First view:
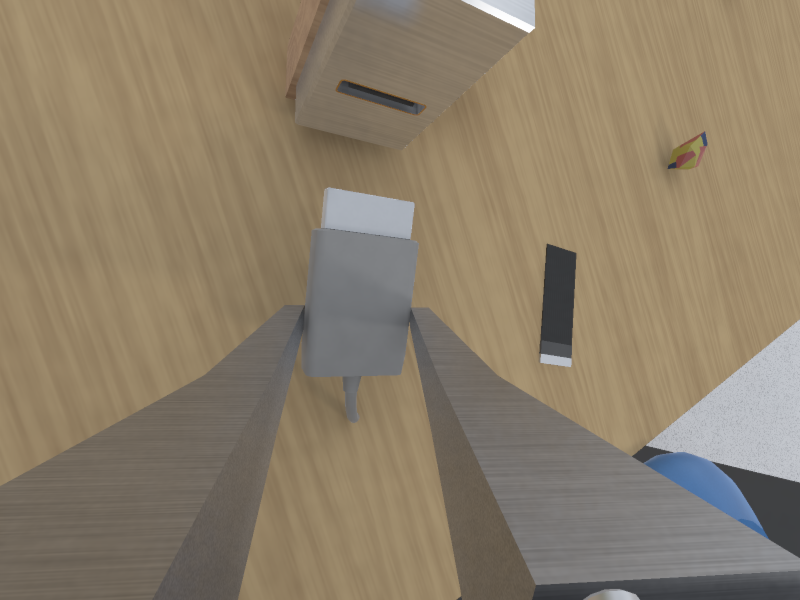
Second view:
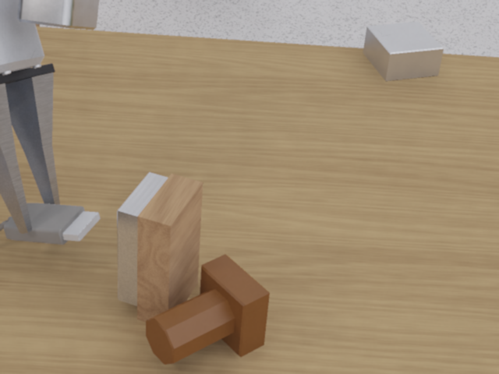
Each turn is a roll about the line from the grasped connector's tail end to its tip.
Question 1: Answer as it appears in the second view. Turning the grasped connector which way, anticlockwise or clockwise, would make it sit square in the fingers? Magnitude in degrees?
18° clockwise
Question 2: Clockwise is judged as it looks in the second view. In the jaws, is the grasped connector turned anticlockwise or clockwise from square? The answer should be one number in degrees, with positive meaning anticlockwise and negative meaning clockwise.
18
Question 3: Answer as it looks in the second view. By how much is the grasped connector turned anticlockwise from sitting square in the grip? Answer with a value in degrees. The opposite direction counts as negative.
18
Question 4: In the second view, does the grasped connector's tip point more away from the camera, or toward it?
toward
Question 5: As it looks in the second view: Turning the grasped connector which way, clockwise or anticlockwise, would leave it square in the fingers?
clockwise
